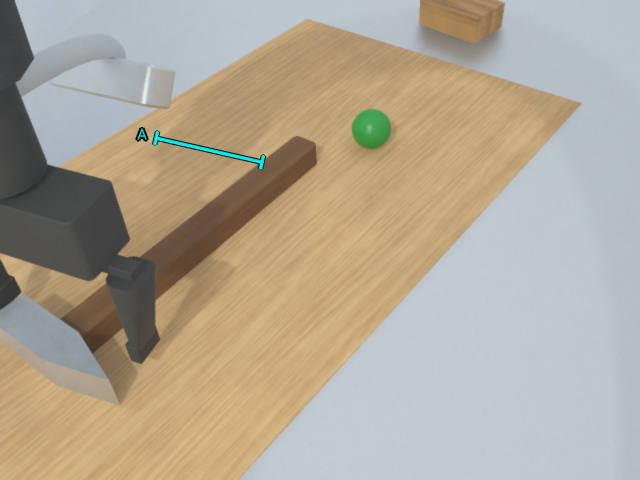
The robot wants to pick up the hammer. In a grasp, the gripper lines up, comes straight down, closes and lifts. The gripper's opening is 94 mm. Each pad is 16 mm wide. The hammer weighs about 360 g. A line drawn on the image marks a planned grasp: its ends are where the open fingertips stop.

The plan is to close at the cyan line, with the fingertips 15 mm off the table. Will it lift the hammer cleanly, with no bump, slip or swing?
No
